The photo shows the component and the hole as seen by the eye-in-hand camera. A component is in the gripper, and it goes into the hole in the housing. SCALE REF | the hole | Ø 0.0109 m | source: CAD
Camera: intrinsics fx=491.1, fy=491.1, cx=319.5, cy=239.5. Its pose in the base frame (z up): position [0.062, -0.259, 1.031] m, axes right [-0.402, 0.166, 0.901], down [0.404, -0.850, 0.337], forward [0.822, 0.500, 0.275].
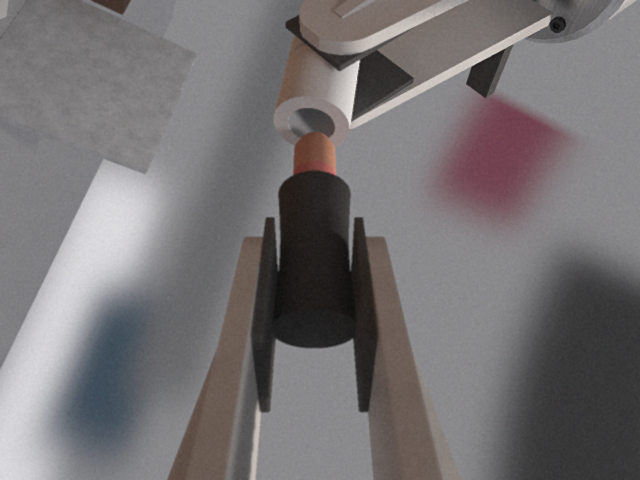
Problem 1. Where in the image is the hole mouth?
(311, 125)
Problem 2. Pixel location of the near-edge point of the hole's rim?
(314, 109)
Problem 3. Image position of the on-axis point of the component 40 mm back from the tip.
(314, 290)
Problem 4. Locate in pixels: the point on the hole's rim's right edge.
(334, 130)
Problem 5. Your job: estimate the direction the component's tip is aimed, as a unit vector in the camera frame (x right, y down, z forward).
[-0.01, -0.81, 0.59]
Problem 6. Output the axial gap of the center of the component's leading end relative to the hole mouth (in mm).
2.4 mm
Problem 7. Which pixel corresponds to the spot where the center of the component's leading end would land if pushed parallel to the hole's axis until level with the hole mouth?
(315, 135)
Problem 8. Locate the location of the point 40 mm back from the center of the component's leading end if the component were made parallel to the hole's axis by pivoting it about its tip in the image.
(285, 299)
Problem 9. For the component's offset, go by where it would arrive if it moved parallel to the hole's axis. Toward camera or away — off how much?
3.1 mm away from the camera.
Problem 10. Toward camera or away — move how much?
3.1 mm toward the camera.
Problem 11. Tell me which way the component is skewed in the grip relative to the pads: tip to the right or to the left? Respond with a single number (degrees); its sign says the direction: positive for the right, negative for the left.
0.0
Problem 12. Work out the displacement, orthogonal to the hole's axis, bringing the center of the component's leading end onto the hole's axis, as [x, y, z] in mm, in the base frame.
[-2.6, -0.1, -2.3]
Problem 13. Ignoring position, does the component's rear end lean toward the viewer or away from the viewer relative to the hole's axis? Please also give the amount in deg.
Toward, 7.6°
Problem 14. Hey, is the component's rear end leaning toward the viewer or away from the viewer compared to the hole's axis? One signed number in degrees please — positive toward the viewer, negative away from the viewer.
7.6
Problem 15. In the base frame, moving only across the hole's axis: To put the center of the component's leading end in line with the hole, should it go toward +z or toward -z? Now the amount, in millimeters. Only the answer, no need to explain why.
-z, 2.3 mm
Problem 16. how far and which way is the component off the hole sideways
1.5 mm right
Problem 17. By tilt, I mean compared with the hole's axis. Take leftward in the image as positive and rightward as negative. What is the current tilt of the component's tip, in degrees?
7.3°
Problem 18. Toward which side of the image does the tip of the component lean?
Left
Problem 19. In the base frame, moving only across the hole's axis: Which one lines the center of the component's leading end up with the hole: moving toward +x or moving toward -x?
-x
